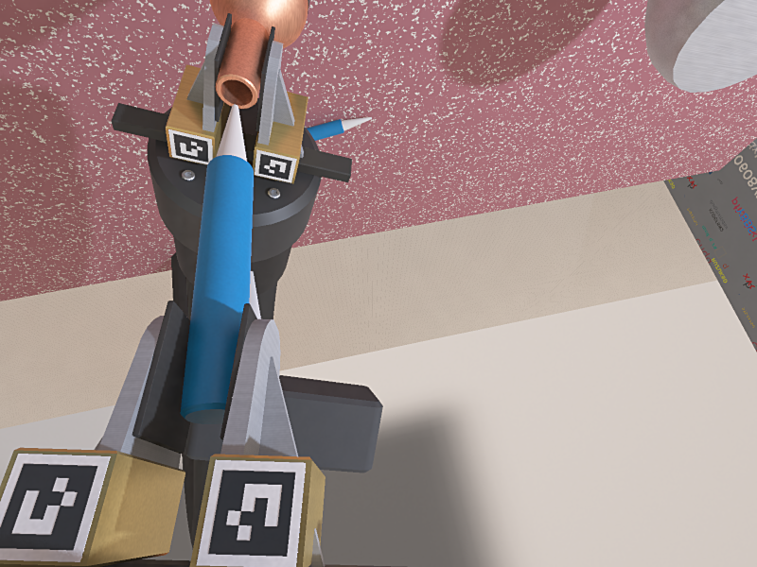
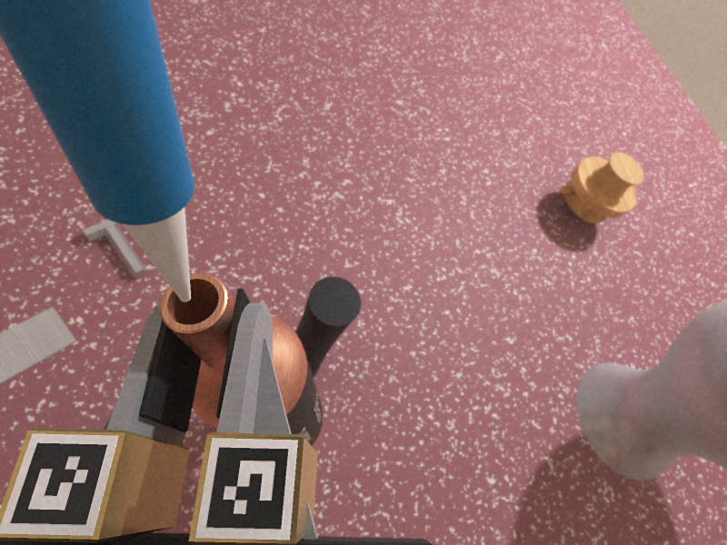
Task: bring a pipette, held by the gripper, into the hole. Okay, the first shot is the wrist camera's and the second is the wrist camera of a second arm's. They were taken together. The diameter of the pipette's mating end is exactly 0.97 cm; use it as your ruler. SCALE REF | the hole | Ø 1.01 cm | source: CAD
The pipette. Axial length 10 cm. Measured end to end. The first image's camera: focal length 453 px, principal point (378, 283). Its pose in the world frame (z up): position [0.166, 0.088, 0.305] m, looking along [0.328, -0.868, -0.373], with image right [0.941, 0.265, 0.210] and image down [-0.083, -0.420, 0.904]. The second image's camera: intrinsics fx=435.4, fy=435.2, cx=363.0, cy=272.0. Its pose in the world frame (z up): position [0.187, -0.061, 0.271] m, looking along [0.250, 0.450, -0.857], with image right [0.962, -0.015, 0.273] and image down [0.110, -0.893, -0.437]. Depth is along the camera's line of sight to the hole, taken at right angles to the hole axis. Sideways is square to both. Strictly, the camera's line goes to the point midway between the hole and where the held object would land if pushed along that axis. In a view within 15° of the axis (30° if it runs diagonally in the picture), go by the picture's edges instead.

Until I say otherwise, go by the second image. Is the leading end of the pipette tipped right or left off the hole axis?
left

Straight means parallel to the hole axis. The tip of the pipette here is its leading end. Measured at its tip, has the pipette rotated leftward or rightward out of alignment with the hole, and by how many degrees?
Leftward, 9°

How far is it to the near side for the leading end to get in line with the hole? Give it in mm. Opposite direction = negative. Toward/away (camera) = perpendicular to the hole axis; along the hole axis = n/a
-1.3

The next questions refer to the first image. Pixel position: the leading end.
(235, 107)

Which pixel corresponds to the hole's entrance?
(236, 93)

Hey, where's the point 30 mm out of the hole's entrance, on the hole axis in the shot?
(219, 163)

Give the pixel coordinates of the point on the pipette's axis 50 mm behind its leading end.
(226, 228)

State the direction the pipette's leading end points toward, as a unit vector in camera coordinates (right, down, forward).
[-0.12, -0.85, 0.52]

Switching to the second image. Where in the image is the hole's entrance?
(193, 301)

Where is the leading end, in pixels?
(185, 297)

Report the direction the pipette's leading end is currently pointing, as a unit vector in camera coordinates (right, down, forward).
[-0.14, 0.55, 0.82]

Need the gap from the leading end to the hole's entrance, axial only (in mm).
4.8 mm

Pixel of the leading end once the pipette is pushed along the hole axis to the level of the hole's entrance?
(193, 307)

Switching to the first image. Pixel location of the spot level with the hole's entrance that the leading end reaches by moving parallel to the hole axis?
(237, 96)
